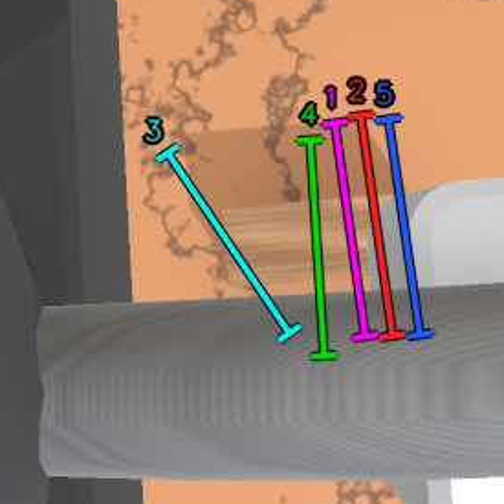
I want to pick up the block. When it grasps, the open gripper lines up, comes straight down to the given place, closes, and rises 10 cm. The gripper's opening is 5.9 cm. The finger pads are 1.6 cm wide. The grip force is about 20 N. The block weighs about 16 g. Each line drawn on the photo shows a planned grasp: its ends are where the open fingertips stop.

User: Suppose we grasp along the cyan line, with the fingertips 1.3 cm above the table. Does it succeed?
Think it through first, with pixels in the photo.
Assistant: Open fingertips: [167, 152] and [289, 333]
Way in: clear.
The fingers overlap it by 1.3 cm from their tips.
They meet a corner or a slope.
That's too steep for friction to hold.
Answer: No
